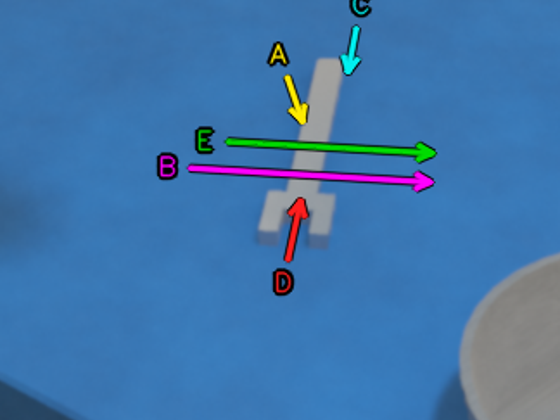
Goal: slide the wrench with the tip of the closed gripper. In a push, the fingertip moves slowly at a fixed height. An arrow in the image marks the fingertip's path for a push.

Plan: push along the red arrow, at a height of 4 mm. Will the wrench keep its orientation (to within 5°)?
Yes
